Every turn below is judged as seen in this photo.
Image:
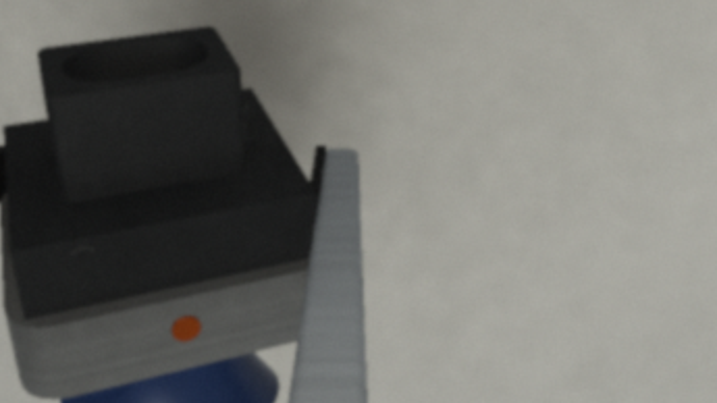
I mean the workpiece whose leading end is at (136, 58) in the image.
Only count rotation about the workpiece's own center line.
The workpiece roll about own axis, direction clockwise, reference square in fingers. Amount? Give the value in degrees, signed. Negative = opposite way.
-21

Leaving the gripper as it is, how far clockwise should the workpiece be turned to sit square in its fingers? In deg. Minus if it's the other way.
21

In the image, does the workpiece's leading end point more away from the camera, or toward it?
Toward
